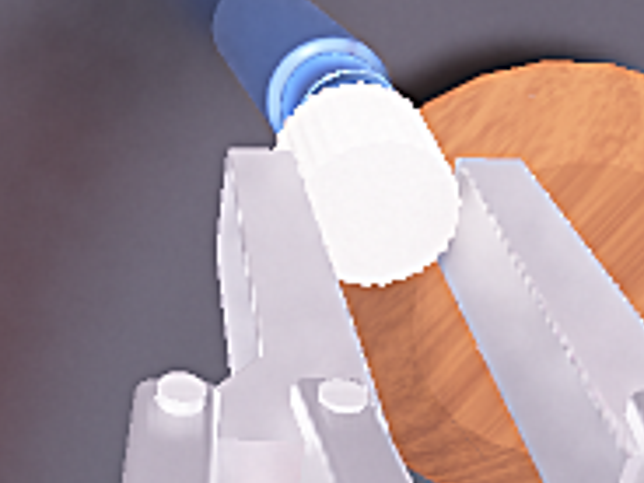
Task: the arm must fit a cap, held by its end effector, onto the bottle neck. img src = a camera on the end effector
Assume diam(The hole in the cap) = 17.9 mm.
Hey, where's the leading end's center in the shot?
(350, 152)
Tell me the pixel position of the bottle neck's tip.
(351, 122)
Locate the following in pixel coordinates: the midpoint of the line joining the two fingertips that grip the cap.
(367, 207)
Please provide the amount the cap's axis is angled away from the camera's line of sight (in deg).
29
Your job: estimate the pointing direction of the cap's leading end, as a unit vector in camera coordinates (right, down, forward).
[0.00, -0.45, 0.89]
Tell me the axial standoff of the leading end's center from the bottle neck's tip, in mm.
12.8
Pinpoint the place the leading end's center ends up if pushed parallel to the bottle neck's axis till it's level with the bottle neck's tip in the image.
(331, 130)
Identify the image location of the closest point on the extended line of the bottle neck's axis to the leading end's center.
(371, 144)
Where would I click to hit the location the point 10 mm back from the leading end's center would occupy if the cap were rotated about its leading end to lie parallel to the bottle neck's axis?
(367, 172)
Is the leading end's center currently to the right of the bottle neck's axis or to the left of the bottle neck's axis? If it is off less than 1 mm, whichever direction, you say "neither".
Left
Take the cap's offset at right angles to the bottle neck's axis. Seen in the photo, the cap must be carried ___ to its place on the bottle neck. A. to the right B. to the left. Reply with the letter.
A
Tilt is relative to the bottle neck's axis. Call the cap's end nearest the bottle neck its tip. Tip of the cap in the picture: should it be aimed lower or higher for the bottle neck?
lower
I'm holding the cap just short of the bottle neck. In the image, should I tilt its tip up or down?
Down
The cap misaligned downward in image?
Yes
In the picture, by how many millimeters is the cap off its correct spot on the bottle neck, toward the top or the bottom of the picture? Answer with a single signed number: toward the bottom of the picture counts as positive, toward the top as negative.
+1.1 mm
